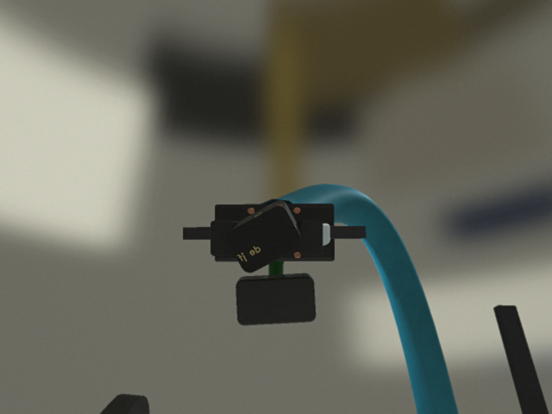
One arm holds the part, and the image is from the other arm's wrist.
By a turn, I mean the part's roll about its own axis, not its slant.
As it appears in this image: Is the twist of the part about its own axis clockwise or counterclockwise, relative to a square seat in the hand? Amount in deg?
28° counterclockwise

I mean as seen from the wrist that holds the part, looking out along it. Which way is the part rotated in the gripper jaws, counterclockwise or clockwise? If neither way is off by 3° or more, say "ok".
Clockwise

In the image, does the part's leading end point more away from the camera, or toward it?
Toward

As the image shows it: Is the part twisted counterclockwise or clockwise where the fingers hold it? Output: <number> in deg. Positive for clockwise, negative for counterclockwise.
-28
